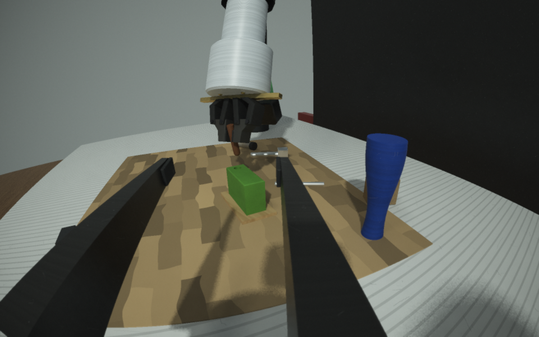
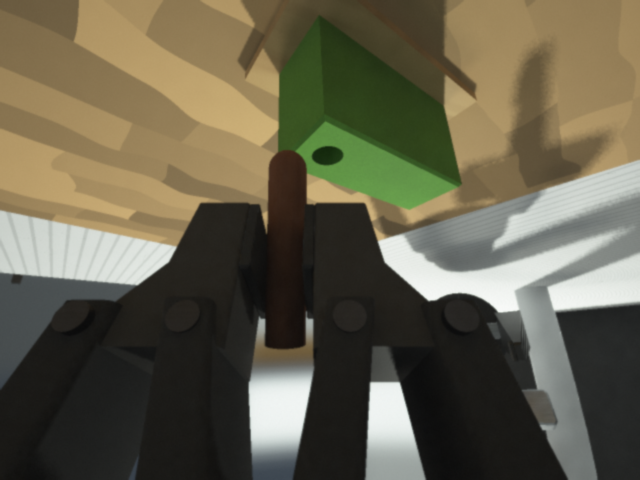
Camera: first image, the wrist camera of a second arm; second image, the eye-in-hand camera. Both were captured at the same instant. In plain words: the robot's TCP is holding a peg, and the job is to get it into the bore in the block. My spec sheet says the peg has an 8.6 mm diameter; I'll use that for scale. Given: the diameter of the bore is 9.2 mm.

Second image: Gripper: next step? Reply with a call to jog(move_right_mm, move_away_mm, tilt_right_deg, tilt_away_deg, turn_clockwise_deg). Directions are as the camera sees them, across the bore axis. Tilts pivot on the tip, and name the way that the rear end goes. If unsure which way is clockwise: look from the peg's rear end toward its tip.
jog(10.0, 15.7, 2, -13, 0)
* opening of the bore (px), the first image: (237, 167)
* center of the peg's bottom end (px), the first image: (237, 155)
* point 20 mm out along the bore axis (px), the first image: (236, 152)
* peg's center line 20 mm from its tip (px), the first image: (234, 141)
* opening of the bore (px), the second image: (327, 156)
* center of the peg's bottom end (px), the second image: (288, 151)
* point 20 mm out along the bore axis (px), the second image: (330, 219)
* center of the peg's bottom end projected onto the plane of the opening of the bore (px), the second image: (288, 116)
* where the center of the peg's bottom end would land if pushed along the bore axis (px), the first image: (238, 162)

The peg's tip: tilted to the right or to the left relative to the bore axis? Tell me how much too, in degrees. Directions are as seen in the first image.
9.1° right

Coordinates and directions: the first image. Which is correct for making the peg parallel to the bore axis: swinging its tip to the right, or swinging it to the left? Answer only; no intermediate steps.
left
